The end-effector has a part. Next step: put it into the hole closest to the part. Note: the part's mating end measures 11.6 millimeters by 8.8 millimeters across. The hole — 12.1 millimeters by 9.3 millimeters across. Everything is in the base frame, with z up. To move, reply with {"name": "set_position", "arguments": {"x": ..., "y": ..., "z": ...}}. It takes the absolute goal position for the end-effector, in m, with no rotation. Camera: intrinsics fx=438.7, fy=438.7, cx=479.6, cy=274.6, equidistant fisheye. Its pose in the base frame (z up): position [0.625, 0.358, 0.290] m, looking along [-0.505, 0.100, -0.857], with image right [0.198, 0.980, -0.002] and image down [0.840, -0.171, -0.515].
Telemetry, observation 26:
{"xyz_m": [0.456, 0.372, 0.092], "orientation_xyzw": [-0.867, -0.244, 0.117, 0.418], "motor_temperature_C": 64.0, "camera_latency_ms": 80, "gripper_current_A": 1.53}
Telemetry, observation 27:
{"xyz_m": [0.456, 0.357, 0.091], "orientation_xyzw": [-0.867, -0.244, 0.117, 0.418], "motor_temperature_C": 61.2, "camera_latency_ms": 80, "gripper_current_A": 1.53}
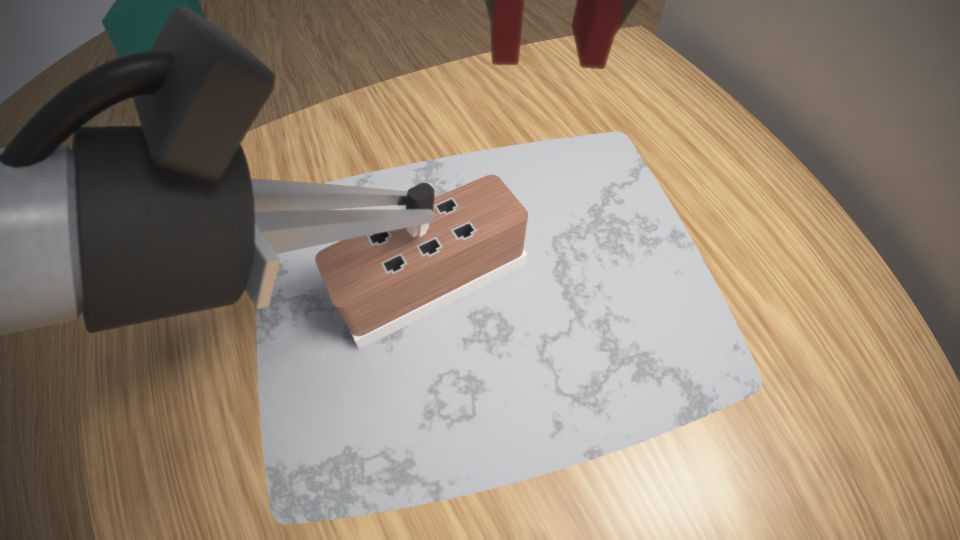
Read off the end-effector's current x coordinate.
0.456 m
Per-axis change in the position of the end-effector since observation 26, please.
[0.000, -0.015, -0.001]
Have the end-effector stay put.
{"name": "set_position", "arguments": {"x": 0.456, "y": 0.357, "z": 0.091}}
